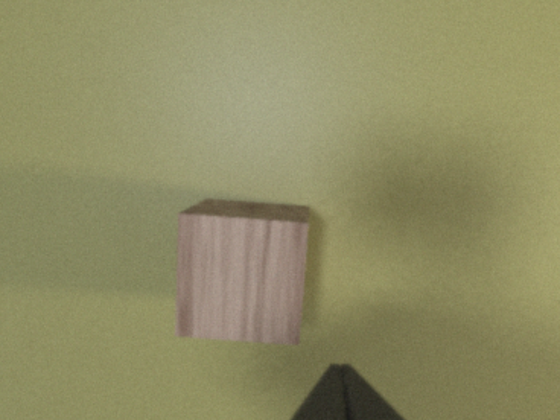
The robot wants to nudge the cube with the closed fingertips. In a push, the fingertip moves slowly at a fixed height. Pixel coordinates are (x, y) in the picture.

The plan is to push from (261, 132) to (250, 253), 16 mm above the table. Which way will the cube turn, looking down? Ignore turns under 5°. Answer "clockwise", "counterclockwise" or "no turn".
no turn

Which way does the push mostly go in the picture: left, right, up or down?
down
